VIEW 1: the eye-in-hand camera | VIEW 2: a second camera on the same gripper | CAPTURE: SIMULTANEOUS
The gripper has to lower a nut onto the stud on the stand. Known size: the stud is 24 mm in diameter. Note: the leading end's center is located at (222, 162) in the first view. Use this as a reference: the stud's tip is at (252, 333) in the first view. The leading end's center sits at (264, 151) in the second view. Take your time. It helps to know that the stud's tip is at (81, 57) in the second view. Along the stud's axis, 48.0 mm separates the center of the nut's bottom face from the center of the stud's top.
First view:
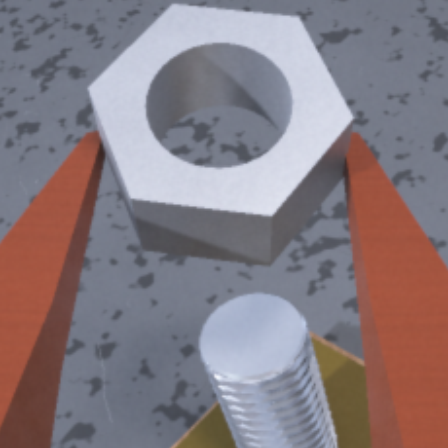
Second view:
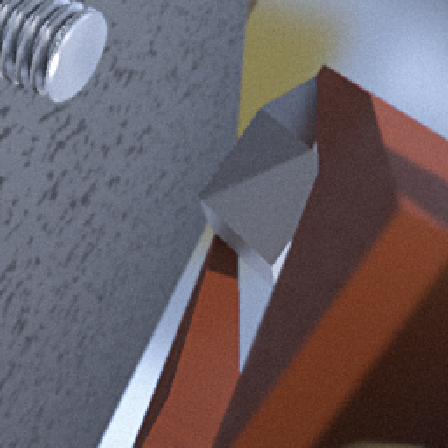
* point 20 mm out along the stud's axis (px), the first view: (233, 274)
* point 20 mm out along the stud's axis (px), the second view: (156, 91)
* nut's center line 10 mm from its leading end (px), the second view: (297, 179)
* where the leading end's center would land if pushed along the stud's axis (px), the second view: (82, 69)
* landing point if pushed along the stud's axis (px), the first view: (268, 320)
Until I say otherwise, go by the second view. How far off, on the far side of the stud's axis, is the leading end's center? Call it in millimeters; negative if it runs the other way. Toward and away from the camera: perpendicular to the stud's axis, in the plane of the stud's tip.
4.0
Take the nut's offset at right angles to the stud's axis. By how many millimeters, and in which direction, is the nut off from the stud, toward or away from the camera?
4.0 mm away from the camera
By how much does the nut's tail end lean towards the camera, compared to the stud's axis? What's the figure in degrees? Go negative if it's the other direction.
13.2
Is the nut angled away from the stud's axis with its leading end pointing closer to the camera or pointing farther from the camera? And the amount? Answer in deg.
farther, 13.2°
